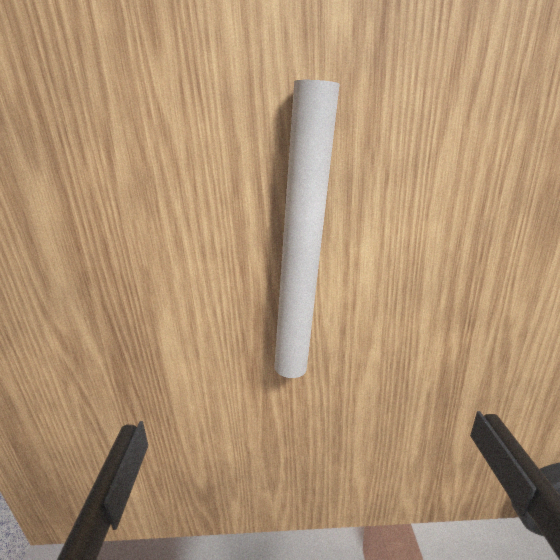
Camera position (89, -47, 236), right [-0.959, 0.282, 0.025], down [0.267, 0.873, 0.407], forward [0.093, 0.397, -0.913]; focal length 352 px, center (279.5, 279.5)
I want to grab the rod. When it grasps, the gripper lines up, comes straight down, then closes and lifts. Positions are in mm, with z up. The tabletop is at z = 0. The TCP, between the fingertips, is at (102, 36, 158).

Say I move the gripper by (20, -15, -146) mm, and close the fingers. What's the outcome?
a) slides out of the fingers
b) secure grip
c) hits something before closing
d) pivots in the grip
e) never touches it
b

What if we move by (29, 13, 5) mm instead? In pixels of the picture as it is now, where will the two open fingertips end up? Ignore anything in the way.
(70, 495) and (388, 485)

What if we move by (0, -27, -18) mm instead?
(127, 326) and (438, 318)

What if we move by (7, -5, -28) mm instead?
(147, 366) and (414, 359)
